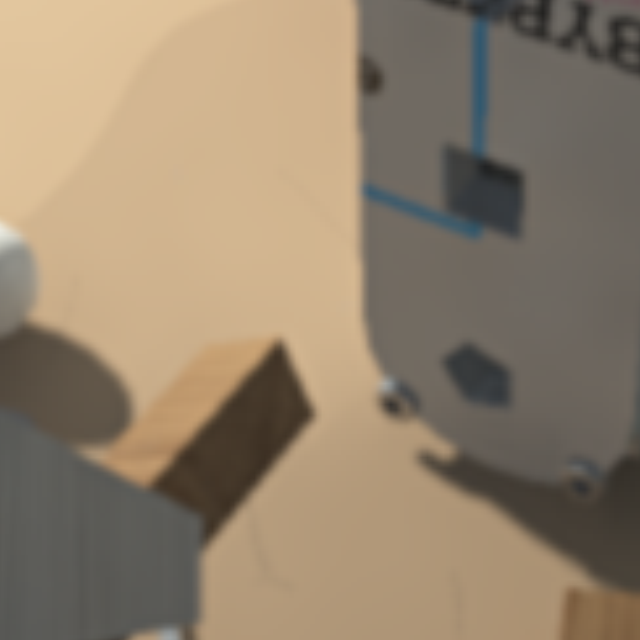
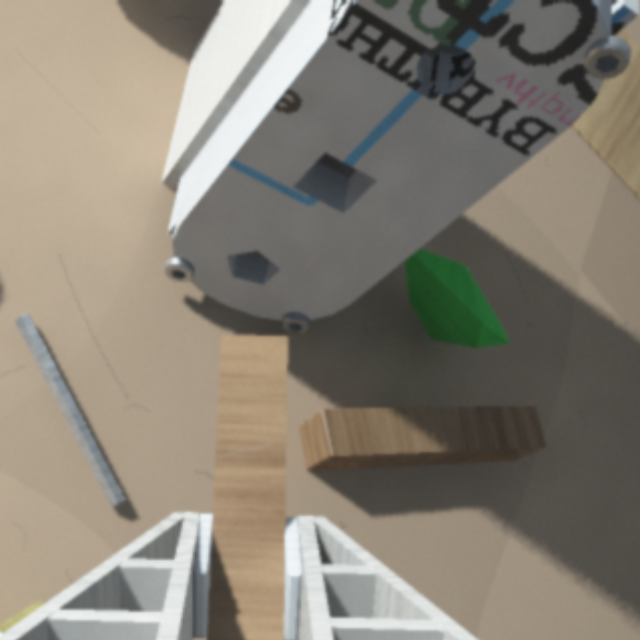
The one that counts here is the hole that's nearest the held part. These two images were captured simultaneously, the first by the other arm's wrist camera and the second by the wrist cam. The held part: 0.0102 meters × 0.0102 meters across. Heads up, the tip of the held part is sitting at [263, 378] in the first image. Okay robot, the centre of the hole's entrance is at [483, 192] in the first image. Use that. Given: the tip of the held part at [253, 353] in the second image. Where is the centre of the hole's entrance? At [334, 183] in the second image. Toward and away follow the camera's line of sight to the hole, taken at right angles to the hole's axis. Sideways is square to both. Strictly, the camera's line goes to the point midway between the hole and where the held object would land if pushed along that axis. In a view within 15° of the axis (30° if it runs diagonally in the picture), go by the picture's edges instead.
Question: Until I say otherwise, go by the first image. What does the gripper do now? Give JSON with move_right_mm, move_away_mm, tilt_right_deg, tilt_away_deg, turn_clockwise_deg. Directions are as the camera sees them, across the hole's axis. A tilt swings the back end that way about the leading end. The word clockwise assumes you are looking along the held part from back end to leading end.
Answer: {"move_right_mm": 4.9, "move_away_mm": -6.4, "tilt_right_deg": 0, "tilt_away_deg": 9, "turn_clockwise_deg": 28}
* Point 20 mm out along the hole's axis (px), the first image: [395, 294]
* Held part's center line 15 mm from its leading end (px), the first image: [195, 455]
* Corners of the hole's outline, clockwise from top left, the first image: [444, 142], [525, 172], [522, 241], [443, 211]
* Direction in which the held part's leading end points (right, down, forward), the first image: [0.42, -0.53, 0.74]
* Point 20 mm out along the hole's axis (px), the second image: [318, 280]
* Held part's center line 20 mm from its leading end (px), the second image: [250, 463]
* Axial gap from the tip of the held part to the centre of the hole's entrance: 35.7 mm
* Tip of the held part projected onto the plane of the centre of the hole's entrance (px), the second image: [288, 174]
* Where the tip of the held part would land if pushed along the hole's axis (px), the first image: [428, 191]
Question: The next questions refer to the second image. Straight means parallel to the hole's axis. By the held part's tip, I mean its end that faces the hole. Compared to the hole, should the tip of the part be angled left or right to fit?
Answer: Right.
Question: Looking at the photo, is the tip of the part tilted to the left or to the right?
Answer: To the left.
